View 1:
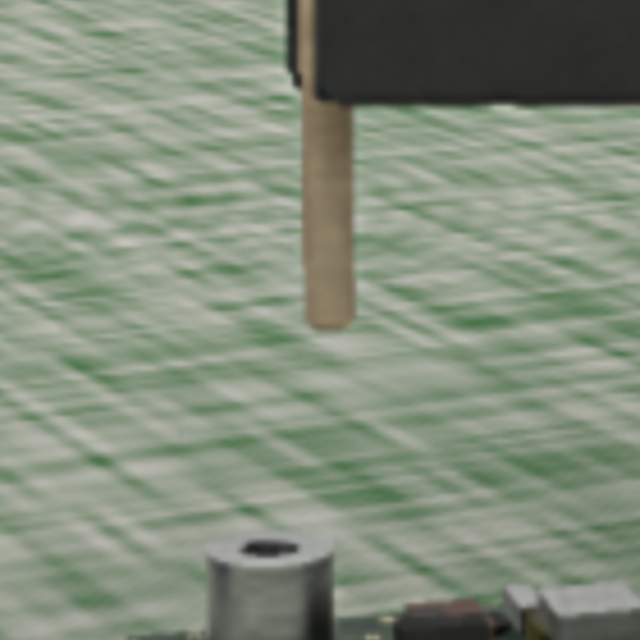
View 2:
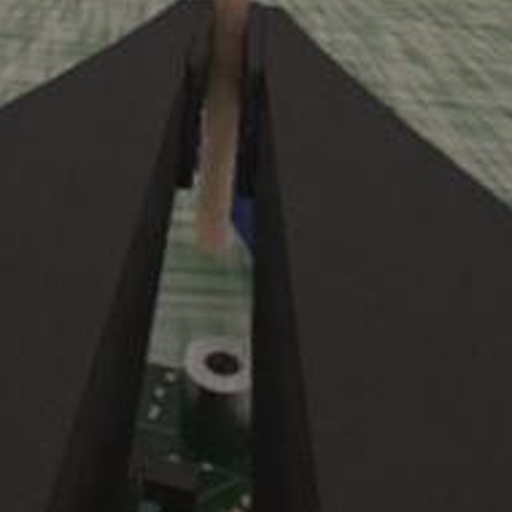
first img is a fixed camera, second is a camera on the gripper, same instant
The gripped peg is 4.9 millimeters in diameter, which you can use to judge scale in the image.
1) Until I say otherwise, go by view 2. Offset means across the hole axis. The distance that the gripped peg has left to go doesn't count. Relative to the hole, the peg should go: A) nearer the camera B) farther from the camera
B

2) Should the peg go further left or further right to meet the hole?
right
